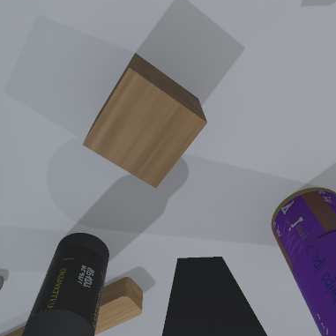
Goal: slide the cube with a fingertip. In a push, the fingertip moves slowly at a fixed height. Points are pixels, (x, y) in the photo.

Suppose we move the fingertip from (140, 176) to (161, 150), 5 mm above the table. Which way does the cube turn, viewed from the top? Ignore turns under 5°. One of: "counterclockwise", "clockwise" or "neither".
counterclockwise
